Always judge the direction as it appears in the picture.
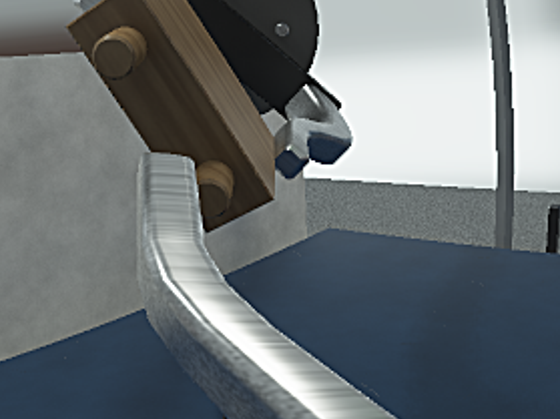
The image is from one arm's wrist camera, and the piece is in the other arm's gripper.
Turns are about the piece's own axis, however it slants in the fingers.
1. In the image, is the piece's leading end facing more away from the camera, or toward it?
toward
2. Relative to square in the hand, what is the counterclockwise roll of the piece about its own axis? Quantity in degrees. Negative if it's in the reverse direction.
-18
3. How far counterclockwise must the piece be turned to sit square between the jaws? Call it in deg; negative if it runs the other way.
18
